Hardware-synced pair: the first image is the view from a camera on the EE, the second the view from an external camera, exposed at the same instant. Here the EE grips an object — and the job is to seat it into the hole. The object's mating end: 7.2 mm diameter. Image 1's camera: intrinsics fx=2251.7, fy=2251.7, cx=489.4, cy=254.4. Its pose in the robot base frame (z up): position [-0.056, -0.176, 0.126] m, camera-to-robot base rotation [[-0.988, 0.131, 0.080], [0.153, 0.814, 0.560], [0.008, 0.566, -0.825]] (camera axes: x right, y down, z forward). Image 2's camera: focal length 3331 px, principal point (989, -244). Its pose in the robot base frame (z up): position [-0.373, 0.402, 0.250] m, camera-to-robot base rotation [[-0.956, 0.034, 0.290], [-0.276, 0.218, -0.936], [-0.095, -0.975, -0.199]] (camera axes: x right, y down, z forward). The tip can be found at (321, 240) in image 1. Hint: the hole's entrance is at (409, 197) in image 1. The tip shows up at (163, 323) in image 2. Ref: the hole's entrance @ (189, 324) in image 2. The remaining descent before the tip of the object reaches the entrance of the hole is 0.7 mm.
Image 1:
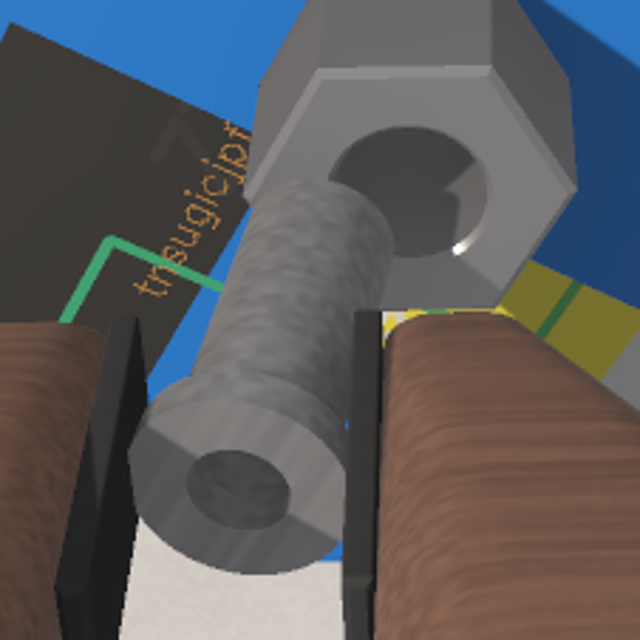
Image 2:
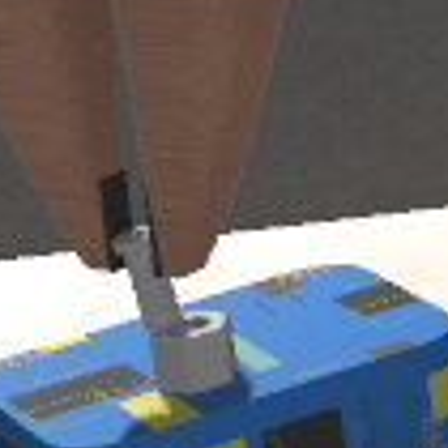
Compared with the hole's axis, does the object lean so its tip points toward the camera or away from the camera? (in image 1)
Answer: toward
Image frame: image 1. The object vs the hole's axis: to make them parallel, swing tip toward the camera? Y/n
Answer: no
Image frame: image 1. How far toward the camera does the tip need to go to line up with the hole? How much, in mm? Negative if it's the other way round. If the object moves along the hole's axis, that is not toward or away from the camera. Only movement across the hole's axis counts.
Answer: 2.4
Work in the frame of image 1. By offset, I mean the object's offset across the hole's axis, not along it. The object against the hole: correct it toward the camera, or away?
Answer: toward the camera
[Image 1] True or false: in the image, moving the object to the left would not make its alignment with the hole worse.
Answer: False
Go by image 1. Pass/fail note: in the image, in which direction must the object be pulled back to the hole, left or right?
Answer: Right
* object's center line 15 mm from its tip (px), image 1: (253, 443)
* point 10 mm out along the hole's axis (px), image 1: (404, 320)
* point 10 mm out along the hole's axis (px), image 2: (181, 274)
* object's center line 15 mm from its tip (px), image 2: (142, 248)
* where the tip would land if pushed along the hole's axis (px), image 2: (164, 326)
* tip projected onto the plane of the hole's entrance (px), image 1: (321, 233)
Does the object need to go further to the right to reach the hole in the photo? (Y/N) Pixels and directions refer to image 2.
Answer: Y
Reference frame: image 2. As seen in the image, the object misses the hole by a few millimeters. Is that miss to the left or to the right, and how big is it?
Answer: To the left, 4.6 mm
